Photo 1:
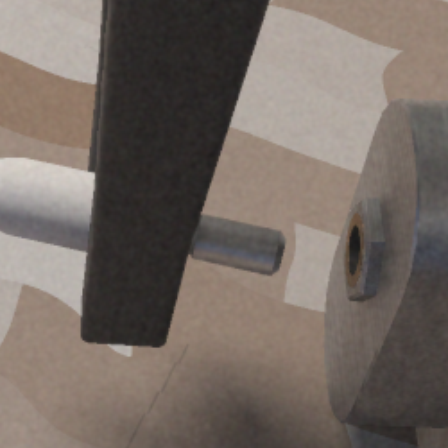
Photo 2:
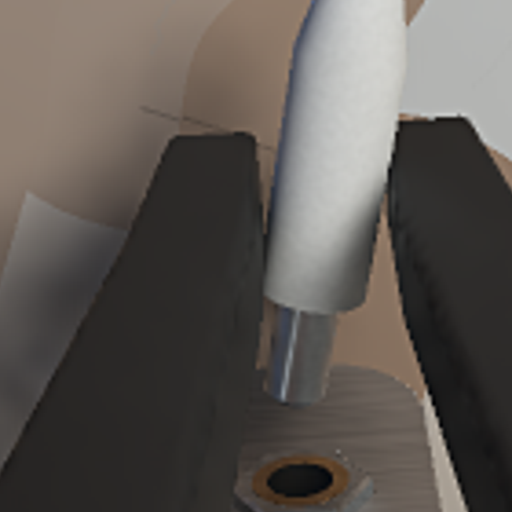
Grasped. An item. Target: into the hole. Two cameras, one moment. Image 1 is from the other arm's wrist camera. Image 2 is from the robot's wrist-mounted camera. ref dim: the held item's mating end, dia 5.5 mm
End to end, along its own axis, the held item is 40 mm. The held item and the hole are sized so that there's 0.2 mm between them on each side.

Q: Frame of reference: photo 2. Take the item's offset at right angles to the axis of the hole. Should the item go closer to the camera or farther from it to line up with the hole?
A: Closer
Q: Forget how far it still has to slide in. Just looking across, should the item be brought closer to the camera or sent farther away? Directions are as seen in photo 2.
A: closer
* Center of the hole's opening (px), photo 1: [354, 250]
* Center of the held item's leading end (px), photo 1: [282, 254]
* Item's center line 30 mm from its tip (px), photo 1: [36, 201]
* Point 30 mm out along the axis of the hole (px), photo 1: [97, 239]
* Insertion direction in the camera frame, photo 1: [1.00, 0.04, -0.01]
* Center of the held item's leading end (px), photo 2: [292, 396]
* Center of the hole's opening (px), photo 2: [300, 480]
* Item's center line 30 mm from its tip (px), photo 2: [345, 83]
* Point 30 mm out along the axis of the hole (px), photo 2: [274, 177]
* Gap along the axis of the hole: 8 mm
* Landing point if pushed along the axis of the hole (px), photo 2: [299, 472]
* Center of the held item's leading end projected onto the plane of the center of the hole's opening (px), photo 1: [351, 258]
